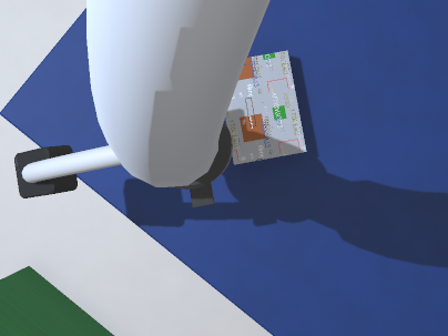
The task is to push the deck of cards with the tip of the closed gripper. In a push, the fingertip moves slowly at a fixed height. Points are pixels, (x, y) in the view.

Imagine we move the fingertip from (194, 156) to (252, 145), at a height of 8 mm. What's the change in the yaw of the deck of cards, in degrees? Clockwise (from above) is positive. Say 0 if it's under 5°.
-18
